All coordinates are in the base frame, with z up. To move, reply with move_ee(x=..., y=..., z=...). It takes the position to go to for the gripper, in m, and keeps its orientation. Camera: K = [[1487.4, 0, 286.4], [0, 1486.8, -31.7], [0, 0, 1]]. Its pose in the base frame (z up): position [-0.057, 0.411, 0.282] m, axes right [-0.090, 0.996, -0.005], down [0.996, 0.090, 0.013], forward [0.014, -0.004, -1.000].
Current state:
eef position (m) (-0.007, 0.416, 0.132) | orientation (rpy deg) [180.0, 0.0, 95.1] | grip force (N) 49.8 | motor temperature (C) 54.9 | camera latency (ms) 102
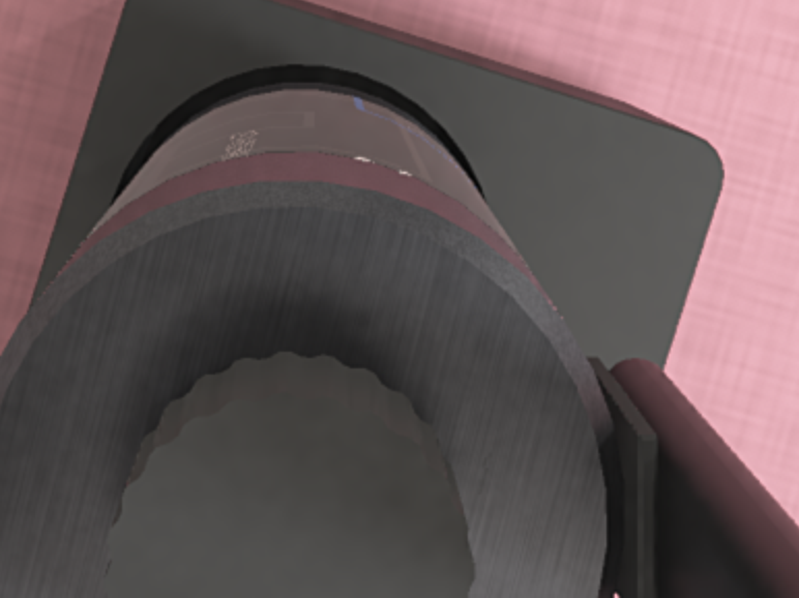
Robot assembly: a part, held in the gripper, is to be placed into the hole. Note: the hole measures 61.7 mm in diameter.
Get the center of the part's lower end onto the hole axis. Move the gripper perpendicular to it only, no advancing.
move_ee(x=-0.008, y=0.415, z=0.132)
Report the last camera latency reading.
102 ms
